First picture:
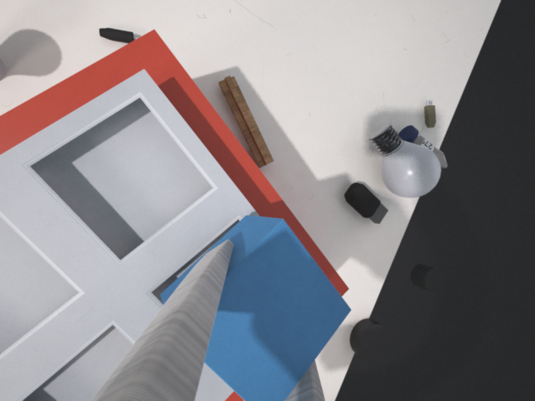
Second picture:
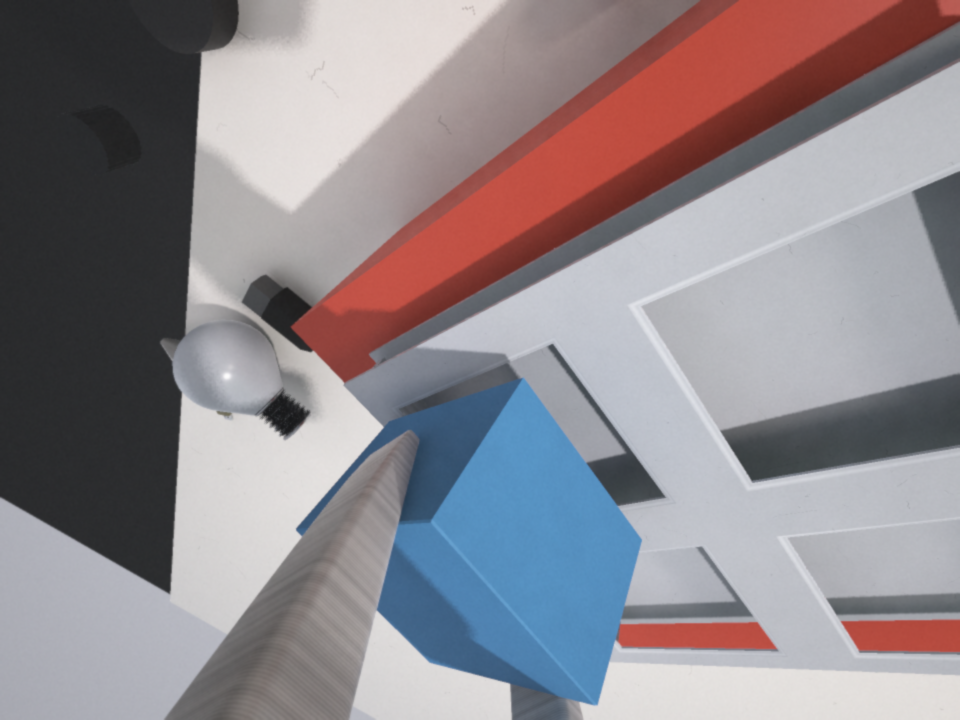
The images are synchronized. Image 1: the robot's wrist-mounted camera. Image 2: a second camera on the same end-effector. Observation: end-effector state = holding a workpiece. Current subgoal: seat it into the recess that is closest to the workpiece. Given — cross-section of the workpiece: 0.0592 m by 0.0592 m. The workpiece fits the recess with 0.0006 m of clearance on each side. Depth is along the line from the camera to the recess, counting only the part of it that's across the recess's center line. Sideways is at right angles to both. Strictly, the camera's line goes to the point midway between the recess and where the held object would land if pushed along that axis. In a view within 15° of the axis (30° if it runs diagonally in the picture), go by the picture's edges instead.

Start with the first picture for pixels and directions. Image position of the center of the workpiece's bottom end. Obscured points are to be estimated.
(239, 289)

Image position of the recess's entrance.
(230, 292)

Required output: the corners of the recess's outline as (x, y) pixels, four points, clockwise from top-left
(151, 292), (238, 219), (297, 292), (222, 367)

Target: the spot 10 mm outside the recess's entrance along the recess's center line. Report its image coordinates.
(234, 298)

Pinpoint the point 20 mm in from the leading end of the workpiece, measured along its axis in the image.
(254, 300)

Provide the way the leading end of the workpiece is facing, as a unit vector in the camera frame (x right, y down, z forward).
[-0.45, 0.02, 0.89]

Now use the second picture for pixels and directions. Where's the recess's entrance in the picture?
(524, 453)

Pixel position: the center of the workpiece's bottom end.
(505, 474)

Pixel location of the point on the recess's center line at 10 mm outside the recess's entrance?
(516, 478)

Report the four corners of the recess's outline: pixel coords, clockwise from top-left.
(397, 410), (552, 345), (666, 500), (506, 526)

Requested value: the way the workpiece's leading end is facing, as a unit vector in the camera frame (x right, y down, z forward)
[0.45, -0.58, 0.68]

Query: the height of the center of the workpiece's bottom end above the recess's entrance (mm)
6.9

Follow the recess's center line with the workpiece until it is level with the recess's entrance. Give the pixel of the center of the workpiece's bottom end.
(512, 457)

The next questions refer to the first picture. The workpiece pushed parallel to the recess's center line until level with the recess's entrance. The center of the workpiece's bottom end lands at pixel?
(237, 285)

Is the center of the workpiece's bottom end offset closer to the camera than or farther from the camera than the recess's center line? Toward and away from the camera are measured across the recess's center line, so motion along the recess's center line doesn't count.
closer

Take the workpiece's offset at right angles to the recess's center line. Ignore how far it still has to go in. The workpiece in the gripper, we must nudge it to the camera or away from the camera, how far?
Away from the camera, 1.3 mm.

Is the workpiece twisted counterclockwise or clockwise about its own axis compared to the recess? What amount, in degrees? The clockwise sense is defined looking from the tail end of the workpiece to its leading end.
1° counterclockwise

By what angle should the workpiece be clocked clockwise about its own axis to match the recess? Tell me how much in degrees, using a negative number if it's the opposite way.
1

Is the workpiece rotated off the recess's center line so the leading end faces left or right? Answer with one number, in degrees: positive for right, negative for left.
-8

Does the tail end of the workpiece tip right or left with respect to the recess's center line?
right

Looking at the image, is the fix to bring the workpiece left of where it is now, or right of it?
The fix is to bring it left.

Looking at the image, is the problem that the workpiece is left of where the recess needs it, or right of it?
It's right of it.
